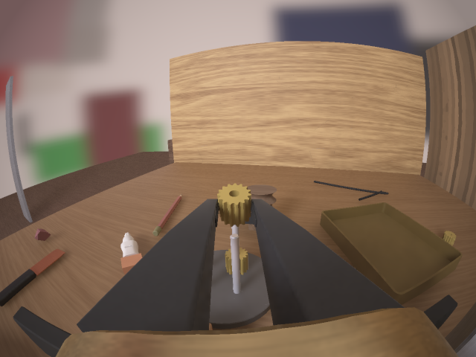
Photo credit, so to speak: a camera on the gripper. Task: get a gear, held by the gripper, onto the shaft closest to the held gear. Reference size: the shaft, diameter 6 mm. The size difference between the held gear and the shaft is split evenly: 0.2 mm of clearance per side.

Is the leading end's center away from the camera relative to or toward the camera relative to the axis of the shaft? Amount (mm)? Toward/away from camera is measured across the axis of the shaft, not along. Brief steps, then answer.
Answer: Leading end at (235, 215), shaft at (234, 235)
Gap along the axis ≈ 13.6 mm
Pushed straight on, it lands at (236, 232)
Its miss has a component of 2.8 px away from the camera
Scale that way ≈ 0.76 px/mm
Offset = 2.8 / 0.76 = 3.7 mm
Answer: 3.7 mm away
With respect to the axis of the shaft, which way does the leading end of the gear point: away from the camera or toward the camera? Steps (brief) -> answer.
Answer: If it were straight, the gear would be seen about 63° from end-on
It's seen about 45° from end-on
Its tail end leans 63 - 45 = 18° toward the camera, so its leading end points away from the camera
Answer: Away
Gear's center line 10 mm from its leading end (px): (234, 204)
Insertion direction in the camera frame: [0.03, 0.96, 0.26]
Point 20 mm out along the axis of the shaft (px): (233, 209)
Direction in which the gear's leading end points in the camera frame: [0.03, 0.83, 0.56]
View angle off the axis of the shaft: 57°
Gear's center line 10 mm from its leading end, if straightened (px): (234, 201)
